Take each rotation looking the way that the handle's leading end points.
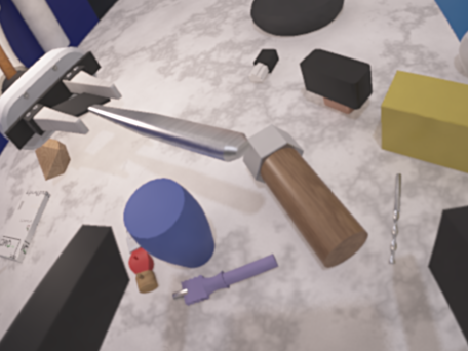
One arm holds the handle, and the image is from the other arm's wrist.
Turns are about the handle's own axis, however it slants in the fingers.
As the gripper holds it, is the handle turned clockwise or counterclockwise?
counterclockwise
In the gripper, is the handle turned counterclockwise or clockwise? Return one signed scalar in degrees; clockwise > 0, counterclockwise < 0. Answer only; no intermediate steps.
-19
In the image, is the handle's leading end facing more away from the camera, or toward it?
toward
